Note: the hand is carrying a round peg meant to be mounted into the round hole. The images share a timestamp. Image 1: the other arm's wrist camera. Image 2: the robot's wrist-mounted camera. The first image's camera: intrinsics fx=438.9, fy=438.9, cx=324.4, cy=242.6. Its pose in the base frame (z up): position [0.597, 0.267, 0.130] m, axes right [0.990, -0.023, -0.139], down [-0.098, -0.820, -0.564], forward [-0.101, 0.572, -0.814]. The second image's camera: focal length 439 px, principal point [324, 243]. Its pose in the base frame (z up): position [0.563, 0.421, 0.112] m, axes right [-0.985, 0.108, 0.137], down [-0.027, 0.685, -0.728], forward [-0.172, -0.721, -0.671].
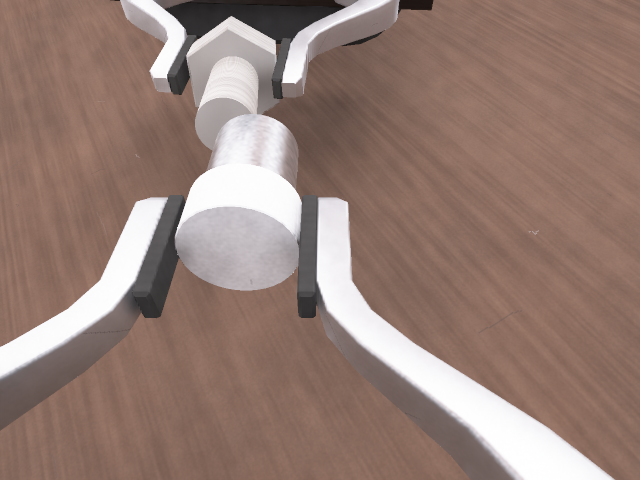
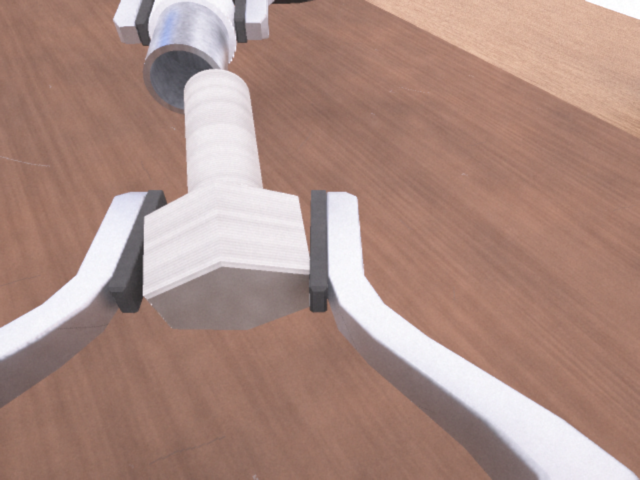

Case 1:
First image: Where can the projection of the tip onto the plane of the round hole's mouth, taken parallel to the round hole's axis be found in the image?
[220, 146]
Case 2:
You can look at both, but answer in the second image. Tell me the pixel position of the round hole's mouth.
[185, 82]
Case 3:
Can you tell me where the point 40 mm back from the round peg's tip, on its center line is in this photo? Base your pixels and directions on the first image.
[236, 69]
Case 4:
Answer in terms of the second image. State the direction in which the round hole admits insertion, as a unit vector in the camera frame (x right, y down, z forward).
[-0.08, -0.79, 0.60]
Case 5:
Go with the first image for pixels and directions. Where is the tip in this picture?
[225, 127]
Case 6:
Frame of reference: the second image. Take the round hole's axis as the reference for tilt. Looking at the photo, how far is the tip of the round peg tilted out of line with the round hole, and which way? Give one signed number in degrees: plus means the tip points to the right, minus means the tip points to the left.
-8°
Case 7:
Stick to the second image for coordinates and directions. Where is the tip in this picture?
[217, 95]
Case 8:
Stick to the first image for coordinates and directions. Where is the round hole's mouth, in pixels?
[257, 151]
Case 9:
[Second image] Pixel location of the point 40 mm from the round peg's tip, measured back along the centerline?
[234, 283]
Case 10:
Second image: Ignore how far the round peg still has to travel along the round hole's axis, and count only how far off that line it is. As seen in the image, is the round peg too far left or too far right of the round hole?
Too far right
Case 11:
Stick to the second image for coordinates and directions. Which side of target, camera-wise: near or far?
Near.
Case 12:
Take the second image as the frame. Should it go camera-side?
No.
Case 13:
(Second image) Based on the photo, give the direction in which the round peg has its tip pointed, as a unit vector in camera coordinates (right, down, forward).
[-0.18, -0.86, 0.47]
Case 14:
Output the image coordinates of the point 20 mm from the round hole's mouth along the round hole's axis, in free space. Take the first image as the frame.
[266, 101]
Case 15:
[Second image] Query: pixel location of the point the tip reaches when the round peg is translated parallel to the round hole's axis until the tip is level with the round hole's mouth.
[219, 75]
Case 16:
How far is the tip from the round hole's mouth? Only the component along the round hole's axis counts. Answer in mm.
7 mm
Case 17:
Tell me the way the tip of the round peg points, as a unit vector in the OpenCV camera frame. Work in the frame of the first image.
[0.10, 0.61, -0.79]
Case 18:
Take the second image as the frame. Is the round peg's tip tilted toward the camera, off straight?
Yes.
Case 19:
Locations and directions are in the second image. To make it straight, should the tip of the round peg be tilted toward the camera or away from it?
The tip should be tilted 6° away from the camera.
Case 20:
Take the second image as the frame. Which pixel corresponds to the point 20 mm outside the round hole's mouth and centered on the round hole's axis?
[172, 147]
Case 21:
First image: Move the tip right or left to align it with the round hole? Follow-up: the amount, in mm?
right, 7 mm
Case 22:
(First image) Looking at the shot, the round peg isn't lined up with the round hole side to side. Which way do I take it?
Right
